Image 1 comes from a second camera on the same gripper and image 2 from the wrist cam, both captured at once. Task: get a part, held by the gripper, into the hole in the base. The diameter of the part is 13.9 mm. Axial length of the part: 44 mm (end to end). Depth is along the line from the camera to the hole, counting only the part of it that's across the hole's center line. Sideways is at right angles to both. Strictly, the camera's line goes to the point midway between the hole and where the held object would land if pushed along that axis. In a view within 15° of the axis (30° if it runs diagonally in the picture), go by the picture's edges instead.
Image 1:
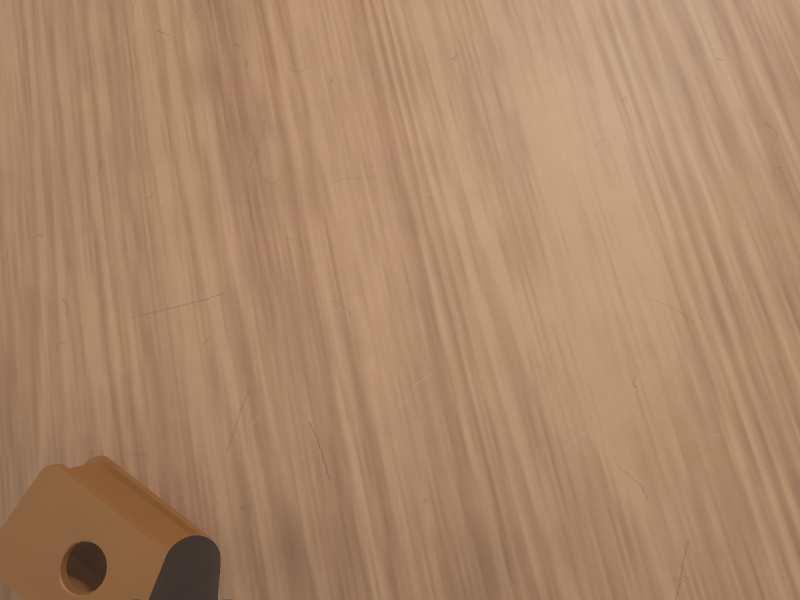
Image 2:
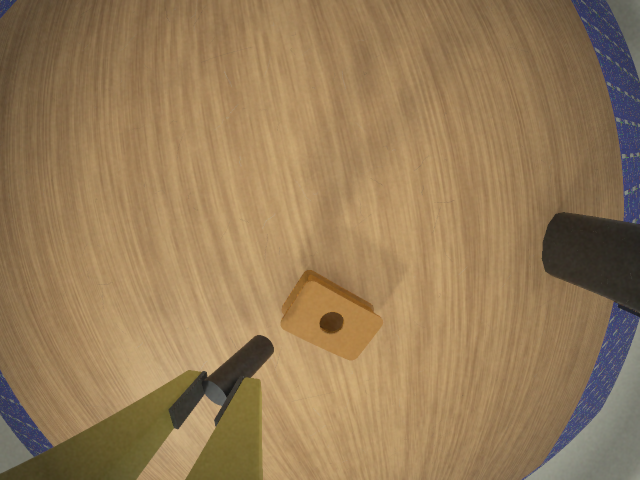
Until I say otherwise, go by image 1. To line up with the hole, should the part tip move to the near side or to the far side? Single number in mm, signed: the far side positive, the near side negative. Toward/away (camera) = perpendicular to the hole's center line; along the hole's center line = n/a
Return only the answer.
37.5
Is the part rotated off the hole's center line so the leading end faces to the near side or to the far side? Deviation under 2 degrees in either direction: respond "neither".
far side
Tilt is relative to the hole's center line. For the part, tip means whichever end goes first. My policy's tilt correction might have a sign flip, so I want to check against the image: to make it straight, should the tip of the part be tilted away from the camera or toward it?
The tip should be tilted toward the camera.
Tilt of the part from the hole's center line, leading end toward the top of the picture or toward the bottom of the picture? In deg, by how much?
up, 12 degrees
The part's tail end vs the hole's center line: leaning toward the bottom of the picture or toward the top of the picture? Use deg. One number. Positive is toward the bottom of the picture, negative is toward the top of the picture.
12
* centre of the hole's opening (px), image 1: (82, 568)
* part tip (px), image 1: (192, 563)
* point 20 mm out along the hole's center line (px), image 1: (24, 596)
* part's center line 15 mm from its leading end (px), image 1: (187, 585)
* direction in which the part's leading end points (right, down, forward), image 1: [-0.31, 0.16, 0.94]
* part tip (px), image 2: (262, 346)
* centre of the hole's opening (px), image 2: (332, 323)
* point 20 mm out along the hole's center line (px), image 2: (337, 341)
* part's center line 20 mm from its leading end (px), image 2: (242, 365)
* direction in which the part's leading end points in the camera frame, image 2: [0.31, -0.16, 0.94]
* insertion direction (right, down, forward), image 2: [-0.10, -0.17, 0.98]
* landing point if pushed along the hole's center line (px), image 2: (264, 334)
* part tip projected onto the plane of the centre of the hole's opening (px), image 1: (214, 549)
